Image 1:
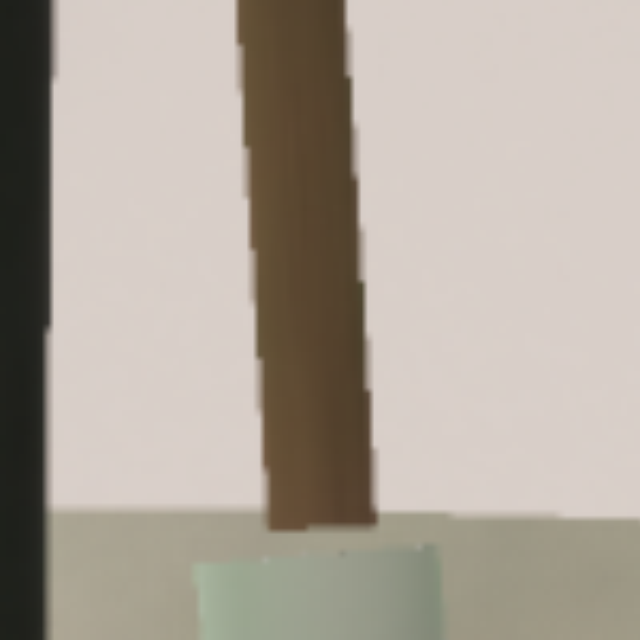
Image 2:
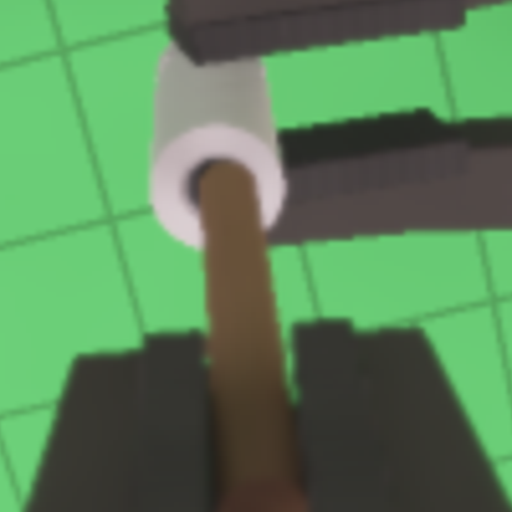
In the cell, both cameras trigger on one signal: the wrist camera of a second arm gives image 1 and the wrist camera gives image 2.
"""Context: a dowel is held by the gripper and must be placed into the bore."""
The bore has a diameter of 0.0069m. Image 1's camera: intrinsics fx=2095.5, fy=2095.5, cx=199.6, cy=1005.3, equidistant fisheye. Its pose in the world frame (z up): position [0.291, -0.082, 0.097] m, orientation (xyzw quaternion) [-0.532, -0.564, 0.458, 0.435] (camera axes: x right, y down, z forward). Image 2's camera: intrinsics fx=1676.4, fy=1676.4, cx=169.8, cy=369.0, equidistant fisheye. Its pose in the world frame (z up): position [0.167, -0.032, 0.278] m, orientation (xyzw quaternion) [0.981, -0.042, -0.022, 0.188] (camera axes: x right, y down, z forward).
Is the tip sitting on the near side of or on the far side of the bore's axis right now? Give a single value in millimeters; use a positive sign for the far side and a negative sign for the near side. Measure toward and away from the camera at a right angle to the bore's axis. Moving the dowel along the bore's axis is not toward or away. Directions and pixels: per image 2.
0
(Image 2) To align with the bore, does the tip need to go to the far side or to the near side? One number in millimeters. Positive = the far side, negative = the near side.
0
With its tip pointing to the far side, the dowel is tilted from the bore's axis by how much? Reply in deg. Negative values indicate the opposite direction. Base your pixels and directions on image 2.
2.0
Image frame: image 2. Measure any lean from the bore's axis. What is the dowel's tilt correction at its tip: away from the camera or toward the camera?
The tip needs 2.0° toward the camera.
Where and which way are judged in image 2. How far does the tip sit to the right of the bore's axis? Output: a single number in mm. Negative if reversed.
1
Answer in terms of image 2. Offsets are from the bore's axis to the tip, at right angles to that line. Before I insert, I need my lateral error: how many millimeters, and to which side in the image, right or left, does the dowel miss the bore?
1 mm, right
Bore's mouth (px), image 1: [316, 554]
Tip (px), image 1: [322, 528]
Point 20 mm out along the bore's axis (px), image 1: [286, 230]
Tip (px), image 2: [228, 188]
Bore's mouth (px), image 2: [217, 188]
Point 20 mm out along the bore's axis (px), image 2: [220, 260]
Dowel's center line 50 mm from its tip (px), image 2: [250, 384]
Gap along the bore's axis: 2 mm
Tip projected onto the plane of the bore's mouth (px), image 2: [228, 184]
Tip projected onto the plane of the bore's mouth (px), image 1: [324, 553]
